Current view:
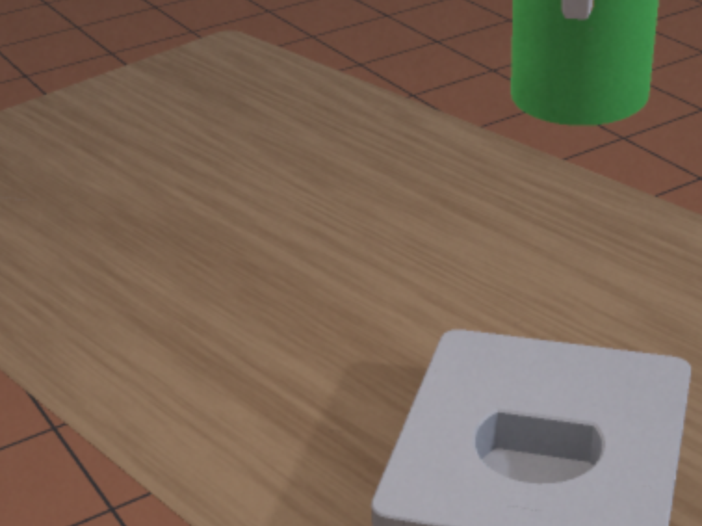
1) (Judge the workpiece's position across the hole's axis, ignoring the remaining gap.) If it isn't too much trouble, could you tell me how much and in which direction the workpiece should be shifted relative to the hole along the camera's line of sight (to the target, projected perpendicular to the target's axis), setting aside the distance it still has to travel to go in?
3.7 mm away from the camera

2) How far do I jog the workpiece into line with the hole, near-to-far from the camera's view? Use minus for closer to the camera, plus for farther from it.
+3.7 mm

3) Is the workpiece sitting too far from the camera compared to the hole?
No

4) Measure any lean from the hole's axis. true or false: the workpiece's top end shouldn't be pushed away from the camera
false

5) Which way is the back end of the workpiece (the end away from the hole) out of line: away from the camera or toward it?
Toward it

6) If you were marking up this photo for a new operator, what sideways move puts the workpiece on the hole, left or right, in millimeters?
Left, 4.6 mm

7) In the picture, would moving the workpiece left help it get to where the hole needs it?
Yes

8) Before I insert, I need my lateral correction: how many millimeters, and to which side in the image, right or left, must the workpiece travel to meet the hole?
4.6 mm, left
